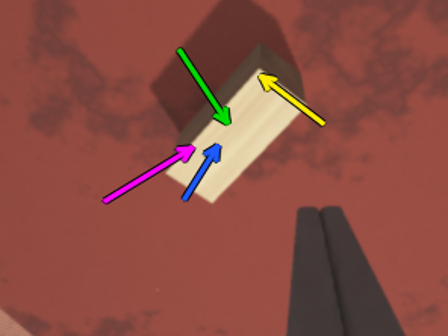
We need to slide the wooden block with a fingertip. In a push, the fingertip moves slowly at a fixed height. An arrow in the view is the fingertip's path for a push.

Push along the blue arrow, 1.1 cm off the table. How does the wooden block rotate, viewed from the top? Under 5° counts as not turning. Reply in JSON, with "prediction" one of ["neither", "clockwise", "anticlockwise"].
{"prediction": "neither"}
